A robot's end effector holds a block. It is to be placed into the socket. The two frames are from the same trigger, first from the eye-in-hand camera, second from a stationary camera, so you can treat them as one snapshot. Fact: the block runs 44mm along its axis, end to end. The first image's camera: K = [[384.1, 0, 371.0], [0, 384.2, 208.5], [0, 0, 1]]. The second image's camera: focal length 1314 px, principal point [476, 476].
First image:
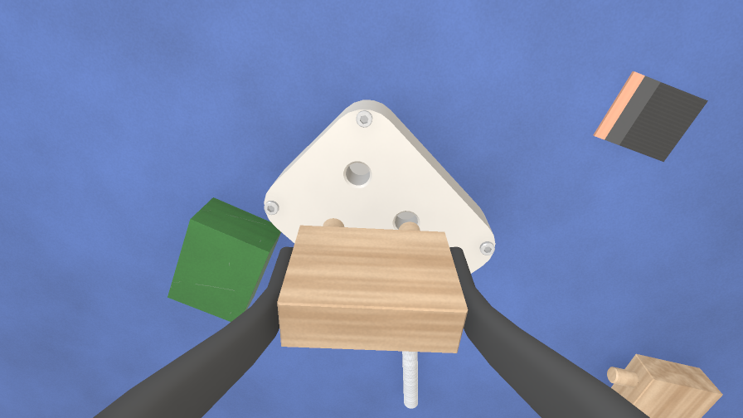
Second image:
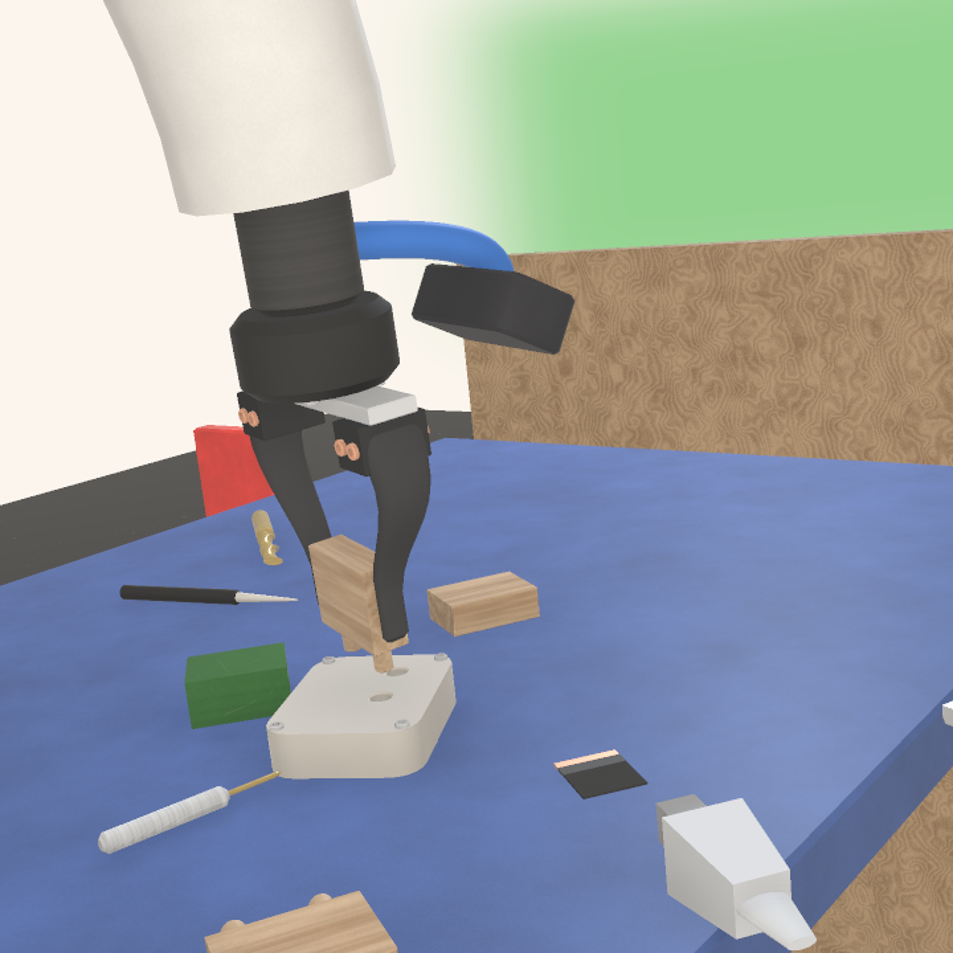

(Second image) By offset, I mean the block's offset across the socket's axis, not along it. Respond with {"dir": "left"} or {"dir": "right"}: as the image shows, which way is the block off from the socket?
{"dir": "left"}
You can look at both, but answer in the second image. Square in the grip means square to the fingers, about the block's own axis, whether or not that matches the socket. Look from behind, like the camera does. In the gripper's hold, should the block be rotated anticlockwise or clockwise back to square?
It should be rotated anticlockwise by 3.2 degrees.
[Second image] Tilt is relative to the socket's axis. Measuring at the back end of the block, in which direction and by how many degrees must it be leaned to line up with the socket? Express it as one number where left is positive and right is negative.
-2.2°
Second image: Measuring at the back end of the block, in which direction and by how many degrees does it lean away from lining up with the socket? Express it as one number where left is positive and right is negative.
+2.2°
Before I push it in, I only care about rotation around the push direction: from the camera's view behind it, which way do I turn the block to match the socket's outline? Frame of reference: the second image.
Clockwise
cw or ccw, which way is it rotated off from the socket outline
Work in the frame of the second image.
ccw
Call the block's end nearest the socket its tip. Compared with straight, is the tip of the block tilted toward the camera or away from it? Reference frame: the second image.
The tip is tilted 5.2° away from the camera.
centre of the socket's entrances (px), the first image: [382, 199]
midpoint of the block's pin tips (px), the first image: [371, 228]
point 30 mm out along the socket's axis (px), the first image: [378, 242]
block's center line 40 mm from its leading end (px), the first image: [371, 317]
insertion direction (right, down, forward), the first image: [0.06, -0.43, 0.90]
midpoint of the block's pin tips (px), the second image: [368, 658]
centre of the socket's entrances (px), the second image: [388, 683]
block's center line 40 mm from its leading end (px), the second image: [352, 563]
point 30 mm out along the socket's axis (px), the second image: [379, 610]
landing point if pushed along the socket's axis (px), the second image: [372, 685]
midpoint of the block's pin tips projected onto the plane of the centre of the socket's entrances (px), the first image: [373, 213]
